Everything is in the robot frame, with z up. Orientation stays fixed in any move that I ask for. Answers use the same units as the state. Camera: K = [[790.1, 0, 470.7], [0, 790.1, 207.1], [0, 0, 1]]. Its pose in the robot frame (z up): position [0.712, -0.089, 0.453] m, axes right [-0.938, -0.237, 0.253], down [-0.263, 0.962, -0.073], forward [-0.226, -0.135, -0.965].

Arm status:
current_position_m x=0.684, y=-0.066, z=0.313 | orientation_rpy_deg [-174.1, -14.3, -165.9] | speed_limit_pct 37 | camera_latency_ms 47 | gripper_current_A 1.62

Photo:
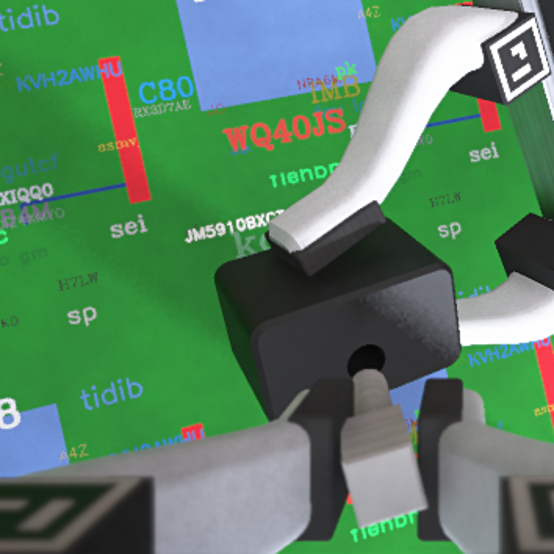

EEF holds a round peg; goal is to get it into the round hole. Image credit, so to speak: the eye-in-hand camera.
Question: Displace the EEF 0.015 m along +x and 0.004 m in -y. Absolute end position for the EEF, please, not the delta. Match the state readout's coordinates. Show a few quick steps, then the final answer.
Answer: Now at x=0.684, y=-0.066, z=0.313
Move by x=0.015, y=-0.004, z=0.000
x: 0.684 + 0.015 = 0.699
y: -0.066 - 0.004 = -0.070
z: 0.313 + 0.000 = 0.313
Answer: x=0.699, y=-0.070, z=0.313
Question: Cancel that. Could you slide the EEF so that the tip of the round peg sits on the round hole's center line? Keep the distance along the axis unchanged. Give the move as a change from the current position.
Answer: x=-0.005, y=0.000, z=-0.002
